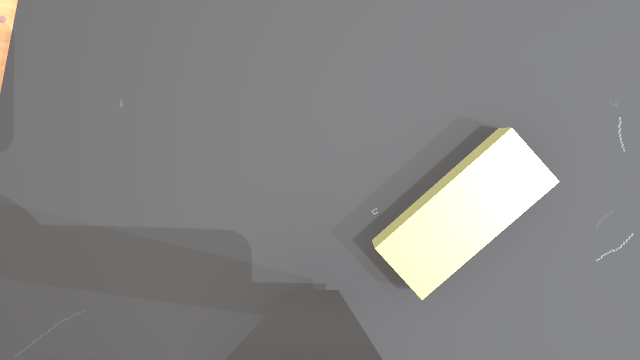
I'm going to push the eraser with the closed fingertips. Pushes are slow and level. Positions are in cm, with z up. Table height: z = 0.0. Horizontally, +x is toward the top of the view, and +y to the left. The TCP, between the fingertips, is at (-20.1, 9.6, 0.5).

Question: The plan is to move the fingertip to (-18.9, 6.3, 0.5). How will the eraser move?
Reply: It slides, and turns counterclockwise by about 15° (seen from above).

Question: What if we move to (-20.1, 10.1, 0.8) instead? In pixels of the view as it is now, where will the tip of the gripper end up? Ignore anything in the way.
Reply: (296, 310)
